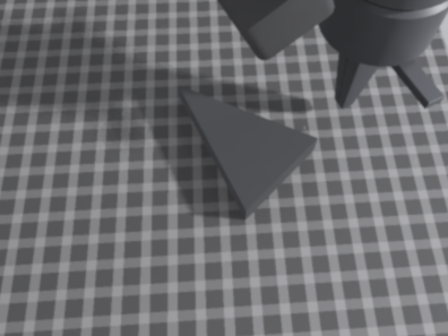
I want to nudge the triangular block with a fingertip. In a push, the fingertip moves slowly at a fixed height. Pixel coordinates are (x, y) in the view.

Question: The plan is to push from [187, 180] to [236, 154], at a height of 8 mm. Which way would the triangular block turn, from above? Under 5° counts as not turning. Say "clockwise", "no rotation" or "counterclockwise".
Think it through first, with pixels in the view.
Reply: In the view, it goes mostly right.
The center of mass is at [245, 148].
The push's line passes through the center of mass.
Pushing right, through the center of mass, slides it with almost no turn.
Answer: no rotation
